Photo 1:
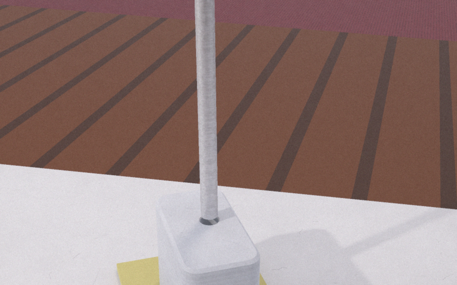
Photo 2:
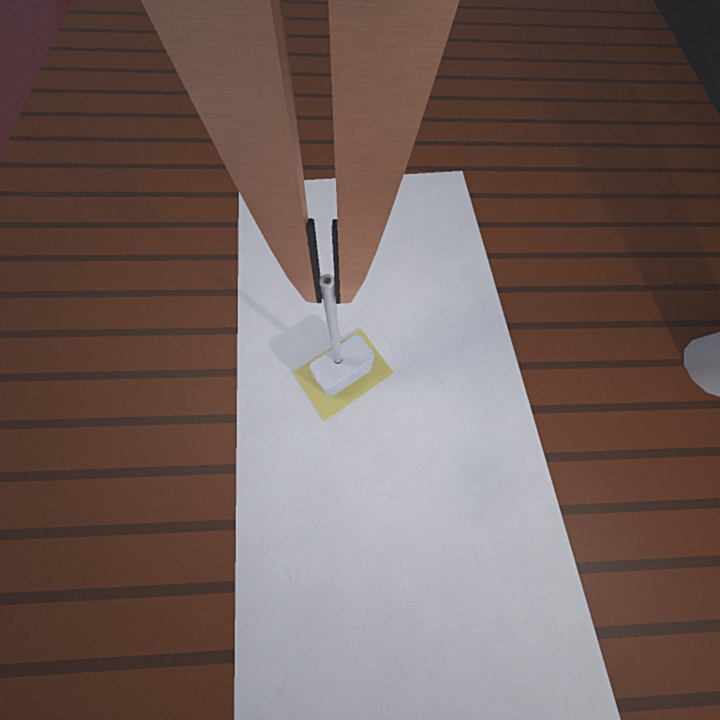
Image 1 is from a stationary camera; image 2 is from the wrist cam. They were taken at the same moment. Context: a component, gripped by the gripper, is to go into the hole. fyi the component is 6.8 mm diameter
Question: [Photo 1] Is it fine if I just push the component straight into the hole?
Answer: Yes. It's lined up and straight, so slide it straight in.
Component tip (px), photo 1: [209, 215]
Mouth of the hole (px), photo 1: [209, 219]
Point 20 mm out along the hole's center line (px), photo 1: [209, 175]
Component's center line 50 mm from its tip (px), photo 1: [206, 98]
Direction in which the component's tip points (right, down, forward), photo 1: [0.01, 0.90, 0.44]
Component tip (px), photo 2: [337, 359]
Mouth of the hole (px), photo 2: [337, 359]
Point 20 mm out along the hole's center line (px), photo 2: [336, 352]
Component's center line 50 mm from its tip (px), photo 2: [334, 339]
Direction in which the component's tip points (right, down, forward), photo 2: [-0.04, 0.26, 0.96]
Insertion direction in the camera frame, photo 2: [-0.03, 0.27, 0.96]
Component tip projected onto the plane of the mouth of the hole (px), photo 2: [337, 359]
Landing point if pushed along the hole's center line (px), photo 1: [209, 219]
